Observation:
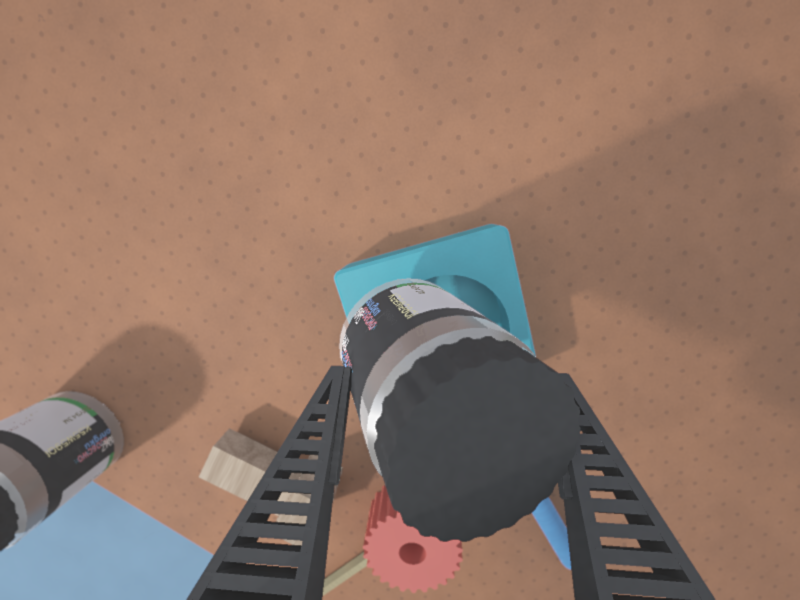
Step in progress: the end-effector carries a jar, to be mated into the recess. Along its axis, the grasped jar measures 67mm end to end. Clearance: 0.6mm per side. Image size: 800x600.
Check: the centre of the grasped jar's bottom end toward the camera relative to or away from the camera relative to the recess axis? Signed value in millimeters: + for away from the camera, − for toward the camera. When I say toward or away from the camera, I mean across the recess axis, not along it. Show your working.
Leading end at (403, 339), recess at (449, 333)
Gap along the axis ≈ 14.5 mm
Pushed straight in, it lands at (405, 328)
Its miss has a component of 6.6 px toward the camera
Scale that way ≈ 2.25 px/mm
Offset = 6.6 / 2.25 = 2.9 mm
Answer: -2.9
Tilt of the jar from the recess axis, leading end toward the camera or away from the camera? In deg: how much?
Toward, 4 deg
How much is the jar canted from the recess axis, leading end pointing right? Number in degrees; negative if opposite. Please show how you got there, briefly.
Leading end at (403, 339)
50 mm back along its center line: (458, 413)
If it were straight, that would be at (392, 407)
The difference has a component of 65.7 px right
At about 3.92 px/mm, that's 65.7 / 3.92 = 16.8 mm
Its back end leans asin(16.8 / 50) = 20° that way, so its leading end points left
Answer: -20
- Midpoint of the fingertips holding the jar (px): (446, 371)
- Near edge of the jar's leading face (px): (402, 283)
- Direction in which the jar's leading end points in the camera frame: [-0.28, -0.28, 0.92]
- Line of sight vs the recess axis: 19 deg
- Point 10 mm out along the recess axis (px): (450, 342)
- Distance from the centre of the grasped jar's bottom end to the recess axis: 18.6 mm
